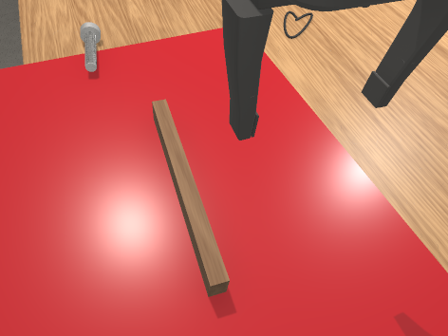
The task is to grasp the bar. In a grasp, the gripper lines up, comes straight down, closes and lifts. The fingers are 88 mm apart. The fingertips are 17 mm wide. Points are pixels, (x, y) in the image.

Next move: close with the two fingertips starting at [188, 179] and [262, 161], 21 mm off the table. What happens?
A finger hits the bar on the way in.
